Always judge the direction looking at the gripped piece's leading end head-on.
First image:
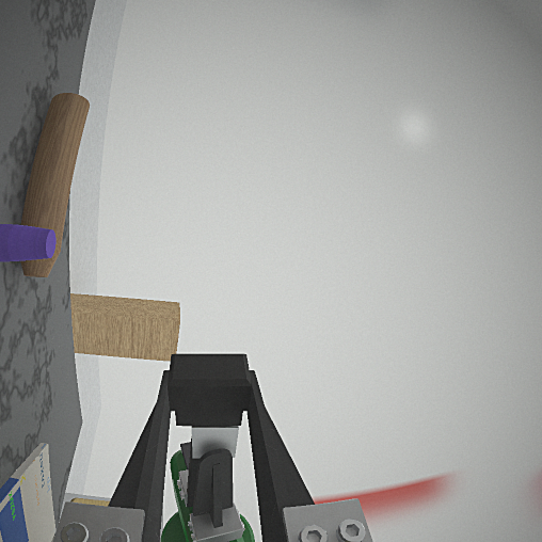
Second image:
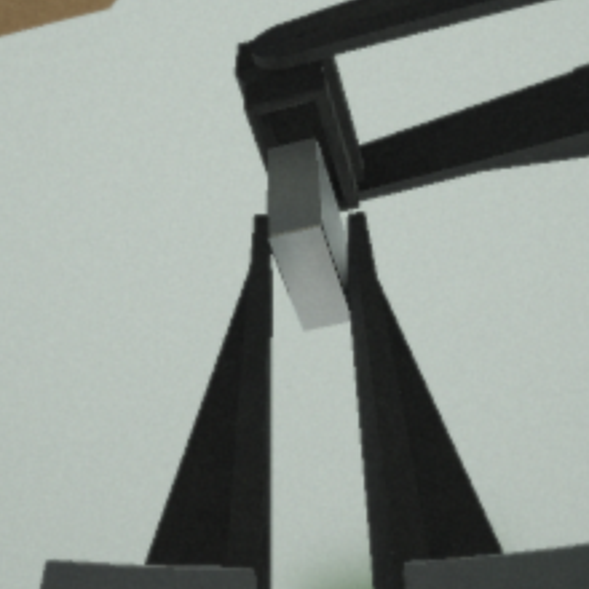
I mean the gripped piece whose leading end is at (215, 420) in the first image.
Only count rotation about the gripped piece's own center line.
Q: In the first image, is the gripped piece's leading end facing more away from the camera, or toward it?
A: Toward
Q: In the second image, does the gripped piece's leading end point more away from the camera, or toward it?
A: Away
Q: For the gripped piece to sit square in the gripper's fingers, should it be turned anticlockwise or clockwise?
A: Anticlockwise
